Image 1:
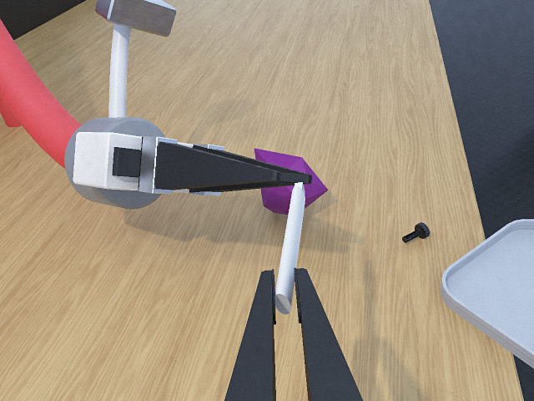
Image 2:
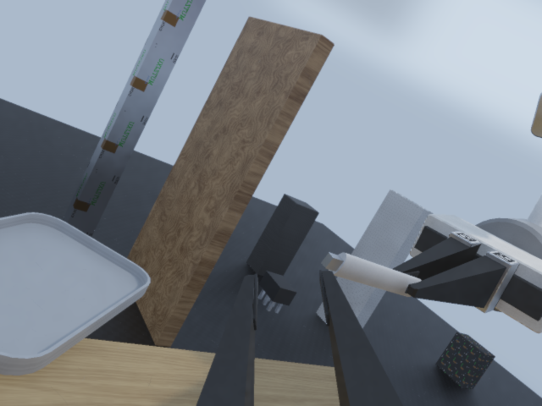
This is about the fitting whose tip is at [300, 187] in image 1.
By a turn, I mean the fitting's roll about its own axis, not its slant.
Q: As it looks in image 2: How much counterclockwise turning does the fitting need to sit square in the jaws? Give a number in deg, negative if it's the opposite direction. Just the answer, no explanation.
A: +10.9
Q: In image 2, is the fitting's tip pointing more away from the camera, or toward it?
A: Toward
